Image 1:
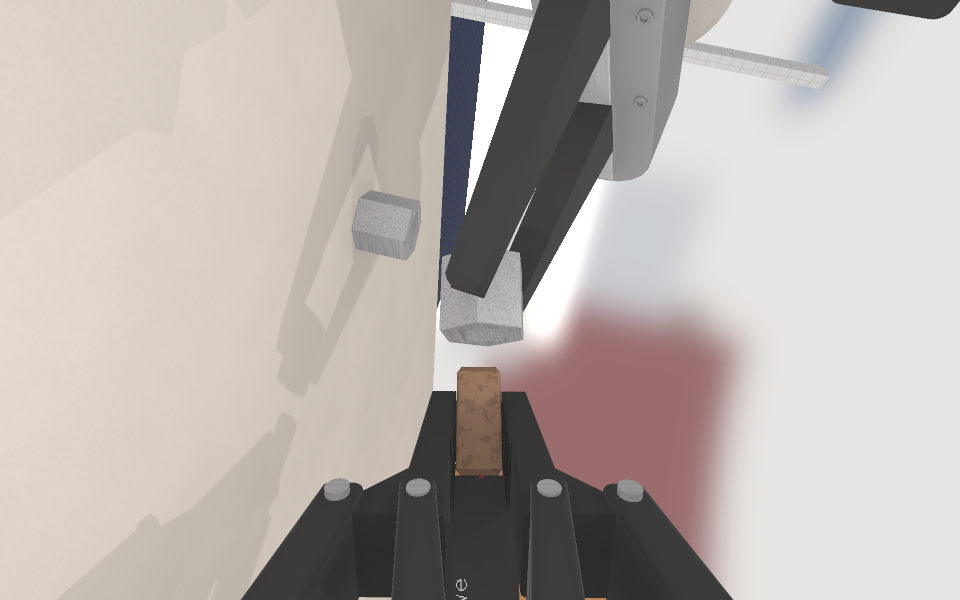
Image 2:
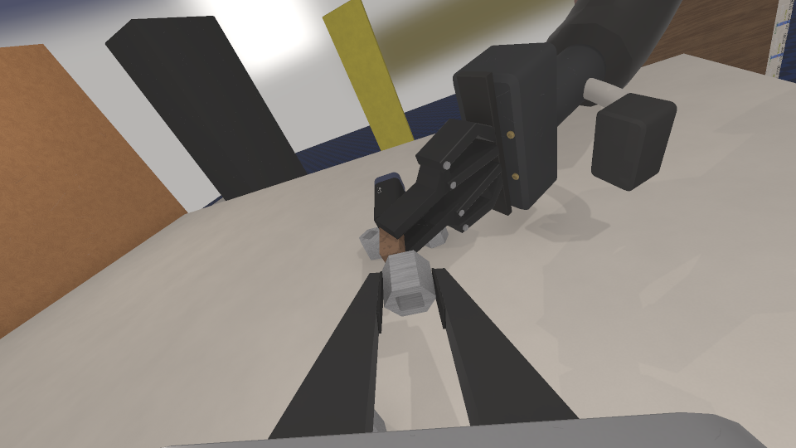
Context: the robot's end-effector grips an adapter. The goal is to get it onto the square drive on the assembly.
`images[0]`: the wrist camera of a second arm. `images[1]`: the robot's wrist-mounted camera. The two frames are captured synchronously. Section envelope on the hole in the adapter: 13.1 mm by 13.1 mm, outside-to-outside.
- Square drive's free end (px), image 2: (392, 258)

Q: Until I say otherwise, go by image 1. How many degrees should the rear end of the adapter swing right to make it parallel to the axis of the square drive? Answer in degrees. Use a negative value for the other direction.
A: -1

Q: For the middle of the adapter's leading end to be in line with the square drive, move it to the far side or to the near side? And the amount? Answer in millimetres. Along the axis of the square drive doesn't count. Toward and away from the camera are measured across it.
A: 7.5 mm to the far side

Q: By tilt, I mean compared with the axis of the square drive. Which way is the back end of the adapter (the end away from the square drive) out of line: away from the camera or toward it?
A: Toward it

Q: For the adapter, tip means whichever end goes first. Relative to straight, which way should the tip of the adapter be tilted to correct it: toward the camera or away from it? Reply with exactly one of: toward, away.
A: toward
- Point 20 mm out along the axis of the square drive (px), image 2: (394, 287)
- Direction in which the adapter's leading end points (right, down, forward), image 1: [-0.01, 0.95, -0.33]
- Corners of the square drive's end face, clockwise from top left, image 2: (381, 255), (398, 251), (404, 261), (387, 266)
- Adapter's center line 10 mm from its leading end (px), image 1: (483, 304)
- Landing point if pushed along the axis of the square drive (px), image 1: (483, 364)
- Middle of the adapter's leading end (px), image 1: (482, 335)
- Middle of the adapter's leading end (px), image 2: (405, 266)

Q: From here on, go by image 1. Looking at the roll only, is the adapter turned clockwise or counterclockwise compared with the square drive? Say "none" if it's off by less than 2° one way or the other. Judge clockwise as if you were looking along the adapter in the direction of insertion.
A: Clockwise
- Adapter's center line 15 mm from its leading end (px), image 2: (408, 288)
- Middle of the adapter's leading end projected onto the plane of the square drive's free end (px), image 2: (404, 254)
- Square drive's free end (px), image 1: (478, 370)

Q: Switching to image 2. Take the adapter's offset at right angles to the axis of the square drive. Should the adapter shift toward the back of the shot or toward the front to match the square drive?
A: Toward the back
